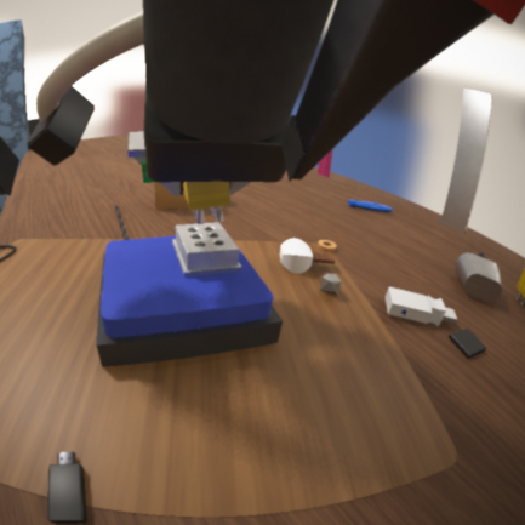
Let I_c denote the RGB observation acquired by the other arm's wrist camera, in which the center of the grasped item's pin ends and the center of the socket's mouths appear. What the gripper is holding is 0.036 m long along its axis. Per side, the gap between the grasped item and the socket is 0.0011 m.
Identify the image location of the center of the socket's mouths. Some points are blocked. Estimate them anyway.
(205, 235)
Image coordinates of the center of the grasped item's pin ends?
(207, 216)
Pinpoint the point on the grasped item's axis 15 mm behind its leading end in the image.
(205, 194)
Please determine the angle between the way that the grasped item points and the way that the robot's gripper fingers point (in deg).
41.3
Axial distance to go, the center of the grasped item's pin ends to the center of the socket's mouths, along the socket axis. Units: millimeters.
12.3 mm
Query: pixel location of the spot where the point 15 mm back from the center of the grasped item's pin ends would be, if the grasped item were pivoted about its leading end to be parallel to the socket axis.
(208, 194)
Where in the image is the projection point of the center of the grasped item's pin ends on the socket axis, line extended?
(205, 218)
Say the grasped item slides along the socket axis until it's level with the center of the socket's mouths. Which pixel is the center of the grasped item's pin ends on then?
(207, 233)
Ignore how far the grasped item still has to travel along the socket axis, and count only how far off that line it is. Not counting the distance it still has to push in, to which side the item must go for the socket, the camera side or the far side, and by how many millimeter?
To the camera side, 4.7 mm.
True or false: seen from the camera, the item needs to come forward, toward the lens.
True
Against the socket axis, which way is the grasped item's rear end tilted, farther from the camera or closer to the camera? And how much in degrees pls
1.6 degrees farther
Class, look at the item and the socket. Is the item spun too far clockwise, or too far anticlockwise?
clockwise
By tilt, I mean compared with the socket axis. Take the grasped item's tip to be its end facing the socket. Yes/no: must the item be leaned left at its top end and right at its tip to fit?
no
